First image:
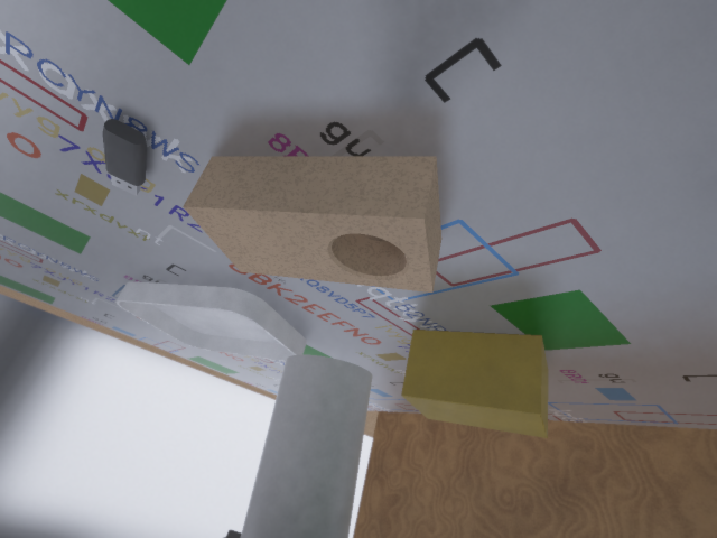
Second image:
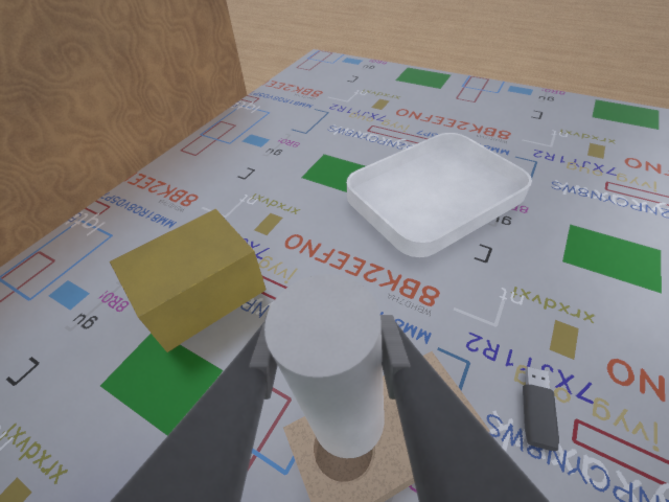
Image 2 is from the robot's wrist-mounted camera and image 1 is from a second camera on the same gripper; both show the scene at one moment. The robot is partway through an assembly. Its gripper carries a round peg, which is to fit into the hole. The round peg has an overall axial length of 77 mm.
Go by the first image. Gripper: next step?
Tilt the round peg's tail end 4° to the left, pivoting on its tip. Move the round peg 3.0 mm to the right. Then guide it straight in.
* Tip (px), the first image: (329, 369)
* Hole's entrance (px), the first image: (367, 258)
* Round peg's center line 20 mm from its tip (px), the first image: (316, 432)
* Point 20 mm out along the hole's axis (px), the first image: (355, 304)
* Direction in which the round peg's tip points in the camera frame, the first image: [0.17, -0.87, 0.47]
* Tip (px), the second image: (347, 418)
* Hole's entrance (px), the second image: (343, 446)
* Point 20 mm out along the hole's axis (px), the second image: (342, 435)
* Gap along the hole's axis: 45.6 mm
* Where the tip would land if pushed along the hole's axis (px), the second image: (349, 447)
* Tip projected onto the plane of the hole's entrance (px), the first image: (360, 256)
